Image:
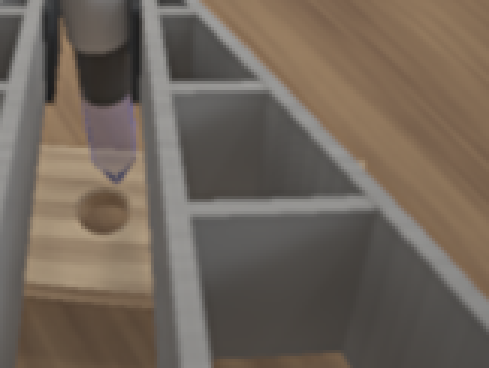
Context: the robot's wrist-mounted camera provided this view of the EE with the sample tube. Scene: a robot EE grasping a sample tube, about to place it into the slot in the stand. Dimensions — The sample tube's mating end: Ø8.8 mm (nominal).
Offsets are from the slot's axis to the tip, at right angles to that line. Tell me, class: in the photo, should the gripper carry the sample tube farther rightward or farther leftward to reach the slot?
It should carry it farther leftward.

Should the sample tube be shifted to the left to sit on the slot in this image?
Yes

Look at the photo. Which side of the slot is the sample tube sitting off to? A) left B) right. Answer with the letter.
B

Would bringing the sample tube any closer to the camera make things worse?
No

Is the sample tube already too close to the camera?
No
